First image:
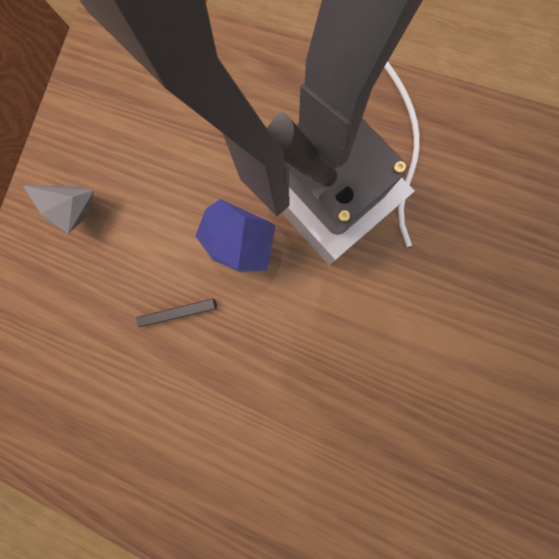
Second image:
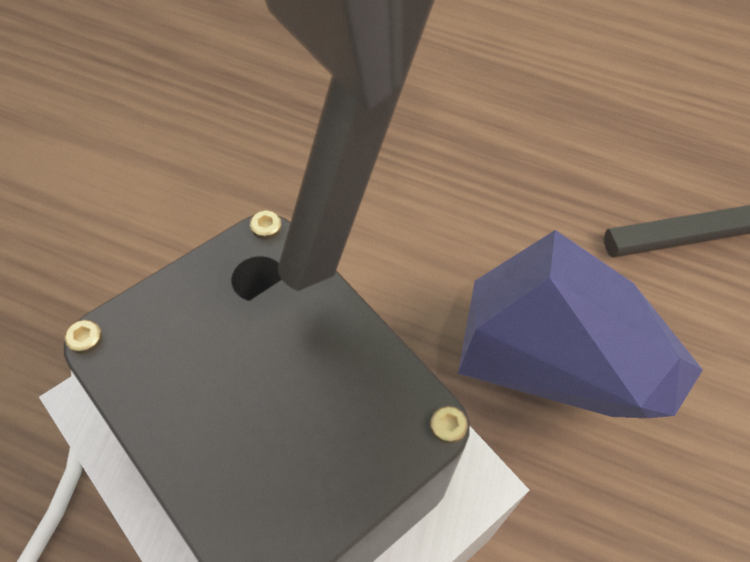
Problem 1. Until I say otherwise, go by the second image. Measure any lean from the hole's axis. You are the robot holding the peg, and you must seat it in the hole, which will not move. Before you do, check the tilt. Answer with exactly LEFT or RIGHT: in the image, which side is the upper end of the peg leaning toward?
RIGHT
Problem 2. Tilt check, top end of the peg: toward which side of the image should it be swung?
Left
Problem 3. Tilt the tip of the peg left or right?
Right
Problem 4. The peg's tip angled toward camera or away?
toward
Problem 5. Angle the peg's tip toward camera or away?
away
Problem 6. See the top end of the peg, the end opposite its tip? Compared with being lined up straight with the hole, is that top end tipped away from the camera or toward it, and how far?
Away from the camera, 10.4 degrees.
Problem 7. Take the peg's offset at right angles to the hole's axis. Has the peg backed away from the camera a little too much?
No
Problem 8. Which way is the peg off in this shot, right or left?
It's off to the right.
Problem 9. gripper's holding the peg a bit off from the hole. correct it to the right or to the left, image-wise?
to the left
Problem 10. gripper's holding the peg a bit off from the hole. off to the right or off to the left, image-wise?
to the right
